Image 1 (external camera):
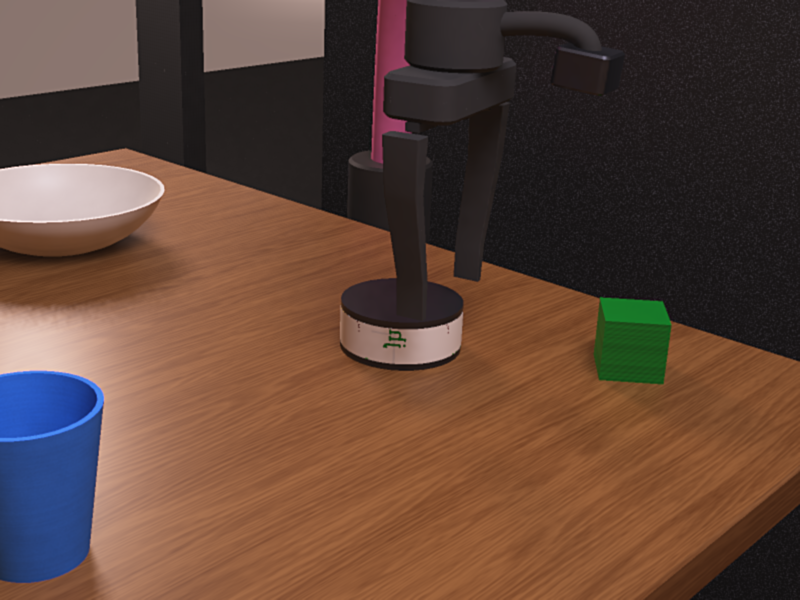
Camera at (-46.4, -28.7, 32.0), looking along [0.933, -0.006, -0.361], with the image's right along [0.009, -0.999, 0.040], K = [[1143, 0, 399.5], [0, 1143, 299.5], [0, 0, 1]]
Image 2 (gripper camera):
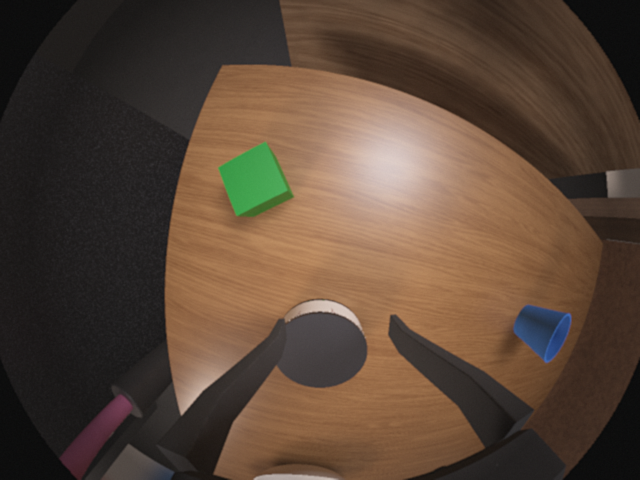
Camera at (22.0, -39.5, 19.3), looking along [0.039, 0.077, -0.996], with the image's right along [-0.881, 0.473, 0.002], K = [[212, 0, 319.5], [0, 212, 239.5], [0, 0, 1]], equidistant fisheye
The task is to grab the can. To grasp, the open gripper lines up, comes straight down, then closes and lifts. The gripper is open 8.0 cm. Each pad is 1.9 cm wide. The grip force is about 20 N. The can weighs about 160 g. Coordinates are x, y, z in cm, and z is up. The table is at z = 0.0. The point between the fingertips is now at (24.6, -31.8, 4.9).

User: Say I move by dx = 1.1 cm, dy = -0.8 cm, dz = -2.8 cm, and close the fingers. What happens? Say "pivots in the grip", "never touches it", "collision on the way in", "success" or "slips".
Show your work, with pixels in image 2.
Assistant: Open fingertips: (275, 312) and (365, 310)
Their height above the table: 2.1 cm
Way in: clear.
The fingers overlap it by 1.4 cm from their tips.
They meet a corner or a slope.
That's too steep for friction to hold.
Answer: slips
